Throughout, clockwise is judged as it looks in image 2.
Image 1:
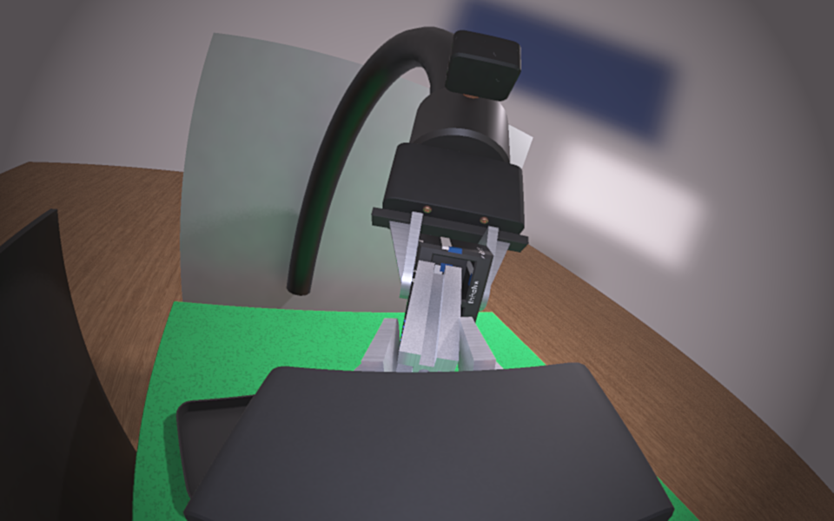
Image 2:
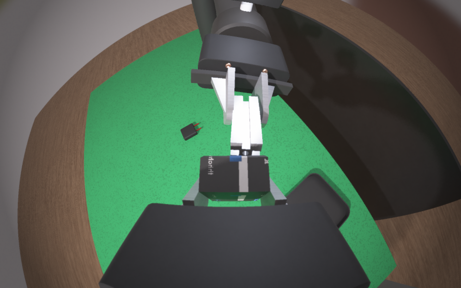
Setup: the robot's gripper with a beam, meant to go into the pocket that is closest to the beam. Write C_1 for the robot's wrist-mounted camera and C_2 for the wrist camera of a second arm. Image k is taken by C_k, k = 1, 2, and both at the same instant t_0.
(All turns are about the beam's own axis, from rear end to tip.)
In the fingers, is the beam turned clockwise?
No
